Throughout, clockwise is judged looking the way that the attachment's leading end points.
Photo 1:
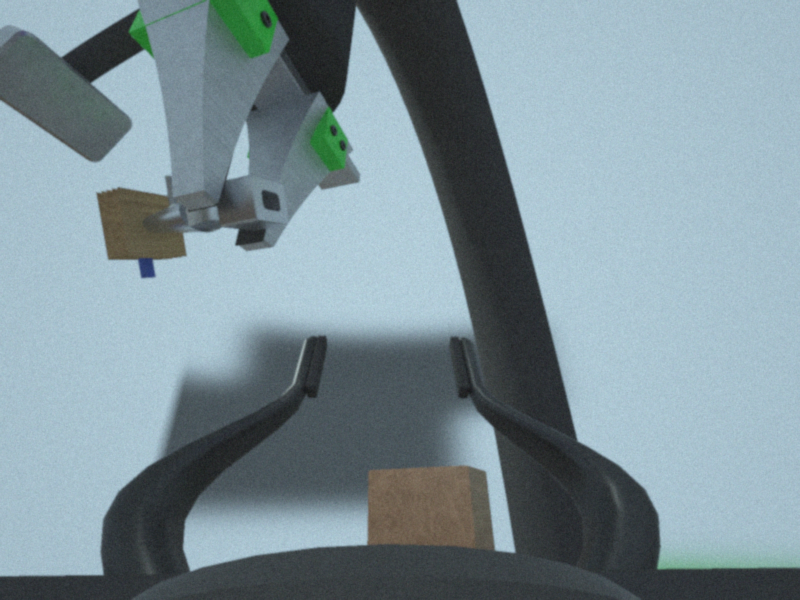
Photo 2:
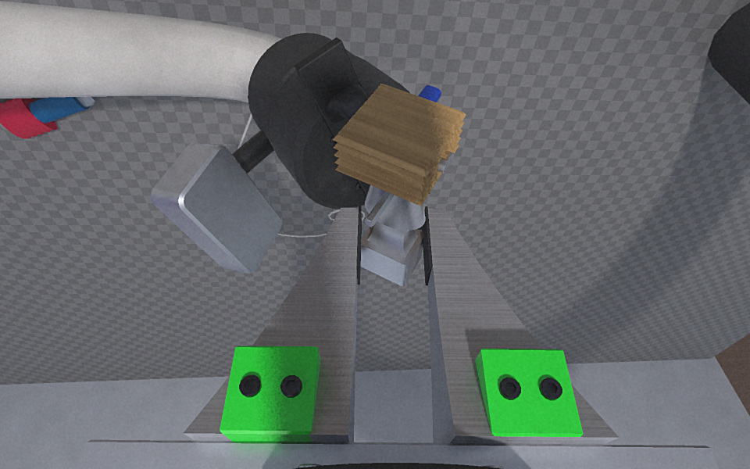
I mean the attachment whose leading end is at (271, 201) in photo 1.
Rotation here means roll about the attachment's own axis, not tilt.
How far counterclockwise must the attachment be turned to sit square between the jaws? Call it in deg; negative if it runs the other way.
28
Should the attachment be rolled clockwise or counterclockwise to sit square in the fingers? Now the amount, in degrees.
28 degrees counterclockwise
